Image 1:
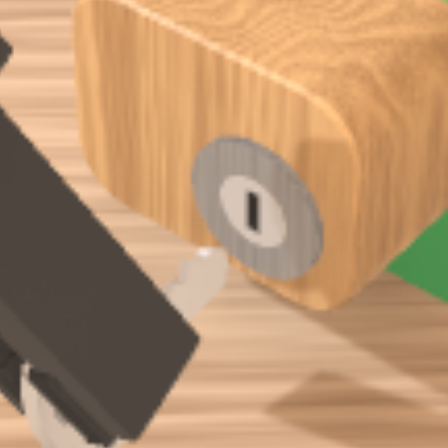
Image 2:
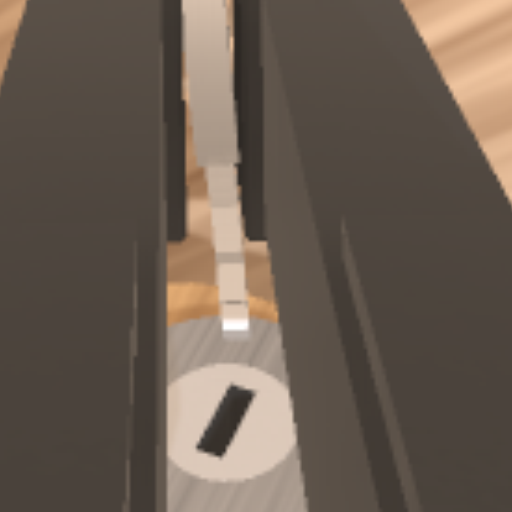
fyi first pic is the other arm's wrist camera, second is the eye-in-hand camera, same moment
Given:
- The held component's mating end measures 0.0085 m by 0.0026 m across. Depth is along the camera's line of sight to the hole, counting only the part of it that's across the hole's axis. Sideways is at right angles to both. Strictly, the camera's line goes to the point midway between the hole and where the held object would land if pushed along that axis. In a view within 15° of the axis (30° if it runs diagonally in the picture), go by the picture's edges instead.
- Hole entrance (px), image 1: (252, 211)
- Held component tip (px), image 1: (220, 254)
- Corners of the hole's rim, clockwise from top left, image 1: (246, 188), (259, 196), (259, 234), (246, 226)
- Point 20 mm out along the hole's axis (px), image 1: (179, 274)
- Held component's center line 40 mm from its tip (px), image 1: (74, 395)
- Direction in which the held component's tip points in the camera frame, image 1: [0.60, -0.53, 0.61]
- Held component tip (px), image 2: (236, 329)
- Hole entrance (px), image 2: (226, 420)
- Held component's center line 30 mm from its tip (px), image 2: (213, 82)
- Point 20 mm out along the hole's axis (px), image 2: (220, 270)
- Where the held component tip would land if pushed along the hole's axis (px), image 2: (238, 395)
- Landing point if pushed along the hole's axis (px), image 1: (253, 226)
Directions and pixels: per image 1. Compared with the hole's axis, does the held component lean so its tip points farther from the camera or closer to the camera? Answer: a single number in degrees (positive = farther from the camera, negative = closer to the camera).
1.5
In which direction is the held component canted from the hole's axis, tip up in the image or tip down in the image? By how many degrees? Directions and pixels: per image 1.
Up, 2.5°
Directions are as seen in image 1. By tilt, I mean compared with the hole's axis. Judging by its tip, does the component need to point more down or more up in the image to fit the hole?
down
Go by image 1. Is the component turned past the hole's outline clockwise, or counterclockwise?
counterclockwise
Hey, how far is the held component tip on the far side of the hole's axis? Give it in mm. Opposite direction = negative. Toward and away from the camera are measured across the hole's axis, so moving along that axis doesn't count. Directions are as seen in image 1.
3
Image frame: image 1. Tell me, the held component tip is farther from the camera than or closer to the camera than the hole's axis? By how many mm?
Farther, 3 mm
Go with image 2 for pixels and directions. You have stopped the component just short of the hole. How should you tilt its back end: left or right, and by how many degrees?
Right, 2.6°
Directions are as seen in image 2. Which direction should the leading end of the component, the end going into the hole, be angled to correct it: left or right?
left
